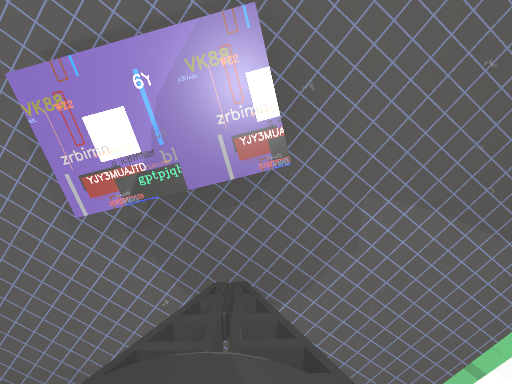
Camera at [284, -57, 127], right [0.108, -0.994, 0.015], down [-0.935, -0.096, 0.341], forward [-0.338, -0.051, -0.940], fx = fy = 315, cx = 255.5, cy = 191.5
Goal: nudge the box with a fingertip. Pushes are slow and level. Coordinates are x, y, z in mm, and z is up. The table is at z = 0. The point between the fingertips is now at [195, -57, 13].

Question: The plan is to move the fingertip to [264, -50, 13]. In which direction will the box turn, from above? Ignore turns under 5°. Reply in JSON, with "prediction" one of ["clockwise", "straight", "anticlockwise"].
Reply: {"prediction": "anticlockwise"}
